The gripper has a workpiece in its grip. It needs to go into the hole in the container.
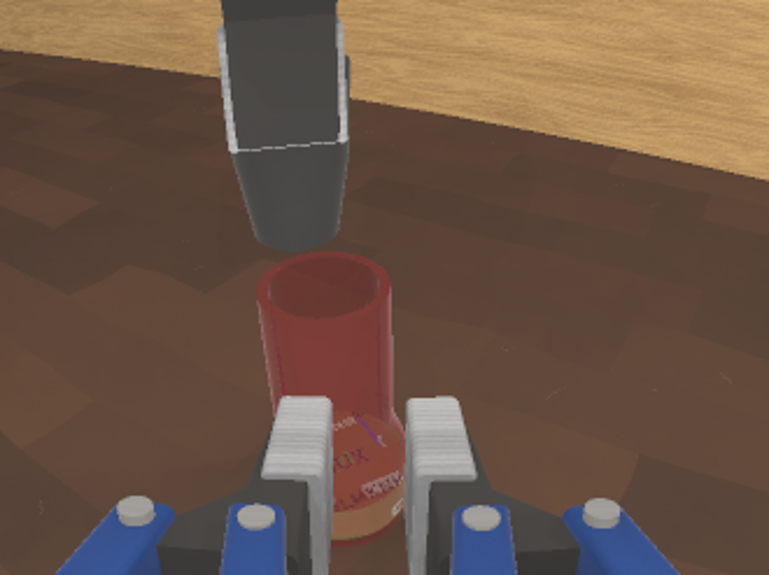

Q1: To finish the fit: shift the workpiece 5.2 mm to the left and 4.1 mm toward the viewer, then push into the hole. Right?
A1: No. That move goes the wrong way. Swing the workpiece's rear end 2.4° away from the viewer, pivoting on its lower end. Shift the workpiece 5.2 mm to the right and 4.1 mm toward the viewer. Then push it straight in.
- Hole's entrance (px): [323, 285]
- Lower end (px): [296, 228]
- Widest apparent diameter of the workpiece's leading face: 84 px
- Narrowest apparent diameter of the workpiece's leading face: 43 px
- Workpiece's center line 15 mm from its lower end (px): [292, 171]
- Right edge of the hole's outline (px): [379, 280]
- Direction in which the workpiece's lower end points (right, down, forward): [0.01, 0.87, 0.49]
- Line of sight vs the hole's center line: 57.2°
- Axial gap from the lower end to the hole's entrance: 13.9 mm
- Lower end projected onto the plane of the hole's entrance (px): [301, 278]
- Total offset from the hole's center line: 6.7 mm
